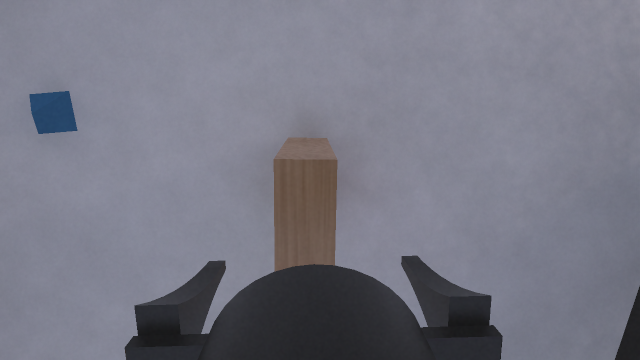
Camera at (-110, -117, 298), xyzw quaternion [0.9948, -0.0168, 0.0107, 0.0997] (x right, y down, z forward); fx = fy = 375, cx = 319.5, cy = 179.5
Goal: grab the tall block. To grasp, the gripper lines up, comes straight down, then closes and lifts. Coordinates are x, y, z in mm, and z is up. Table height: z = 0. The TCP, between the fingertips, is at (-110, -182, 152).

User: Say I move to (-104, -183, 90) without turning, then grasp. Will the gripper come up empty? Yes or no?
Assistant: No

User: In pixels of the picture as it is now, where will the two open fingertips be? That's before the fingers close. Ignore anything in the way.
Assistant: (261, 220) and (387, 217)
